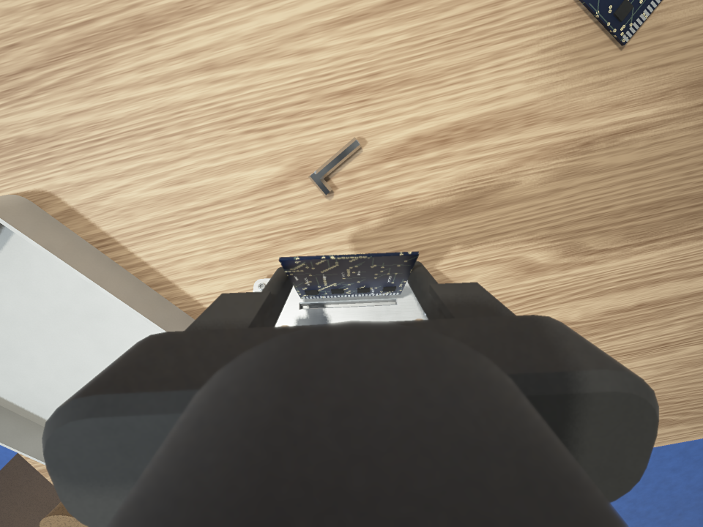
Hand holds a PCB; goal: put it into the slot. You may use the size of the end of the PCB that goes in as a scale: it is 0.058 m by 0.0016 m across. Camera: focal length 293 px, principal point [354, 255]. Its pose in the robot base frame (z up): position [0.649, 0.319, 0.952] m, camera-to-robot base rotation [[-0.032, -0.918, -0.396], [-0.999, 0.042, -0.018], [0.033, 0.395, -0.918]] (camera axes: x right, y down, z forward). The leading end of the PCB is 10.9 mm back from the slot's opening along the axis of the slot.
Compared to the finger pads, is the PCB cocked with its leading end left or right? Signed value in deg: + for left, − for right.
0
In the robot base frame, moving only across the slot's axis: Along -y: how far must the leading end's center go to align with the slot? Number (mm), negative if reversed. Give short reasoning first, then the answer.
Move right ≈ -1.7 mm, along [0.01, -1.00, -0.01]
Move farther from the camera ≈ -1.7 mm, along [0.66, 0.02, -0.75]
y: -1.7 × -1.0 + -1.7 × 0.02 = 1.7 mm
=> -1.7
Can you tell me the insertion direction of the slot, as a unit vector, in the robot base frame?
[-0.75, 0.00, -0.66]
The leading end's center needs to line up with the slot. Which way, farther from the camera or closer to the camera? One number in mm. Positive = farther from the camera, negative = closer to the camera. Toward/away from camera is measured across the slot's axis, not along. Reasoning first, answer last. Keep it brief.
Leading end at [350, 295], slot at [348, 303]
Gap along the axis ≈ 10.9 mm
Pushed straight in, it lands at [351, 300]
Its miss has a component of 2.7 px farther from the camera
Scale that way ≈ 1.58 px/mm
Offset = 2.7 / 1.58 = 1.7 mm
=> -1.7
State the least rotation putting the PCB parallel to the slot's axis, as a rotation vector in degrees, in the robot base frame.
[0, 0, 0]
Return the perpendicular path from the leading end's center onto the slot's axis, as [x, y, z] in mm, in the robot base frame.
[-1.2, 1.7, 1.3]
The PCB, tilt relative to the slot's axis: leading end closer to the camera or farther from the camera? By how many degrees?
0 degrees
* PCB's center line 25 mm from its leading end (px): [350, 280]
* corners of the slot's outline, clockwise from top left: [299, 303], [396, 299], [397, 304], [299, 308]
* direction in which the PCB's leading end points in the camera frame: [0.00, 0.42, 0.91]
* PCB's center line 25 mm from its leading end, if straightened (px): [350, 280]
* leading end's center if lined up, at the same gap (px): [348, 298]
